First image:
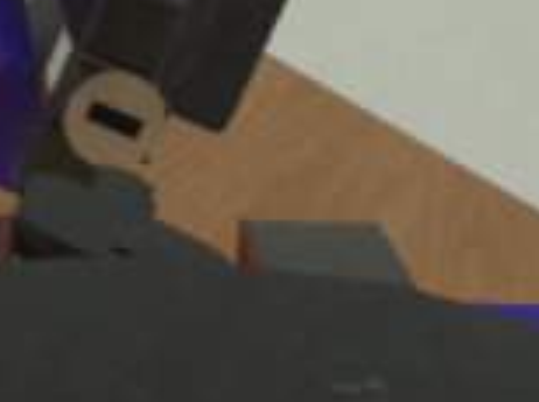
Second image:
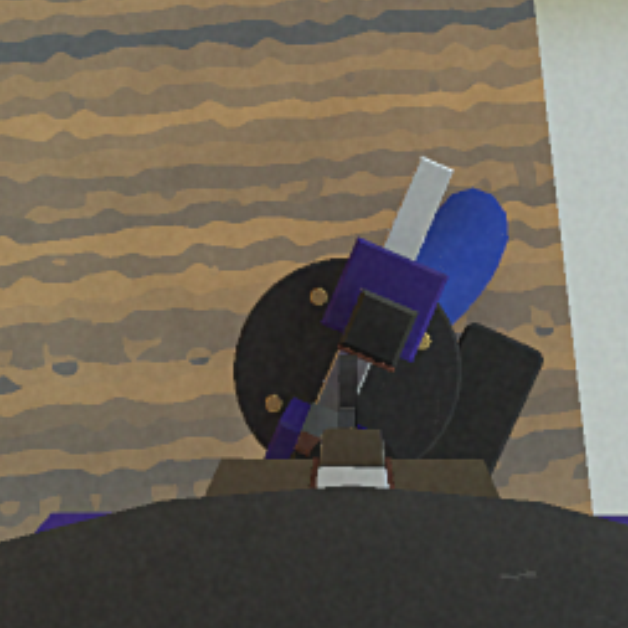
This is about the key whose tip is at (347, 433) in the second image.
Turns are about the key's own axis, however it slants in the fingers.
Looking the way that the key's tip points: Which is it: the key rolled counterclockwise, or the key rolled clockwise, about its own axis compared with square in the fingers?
Clockwise
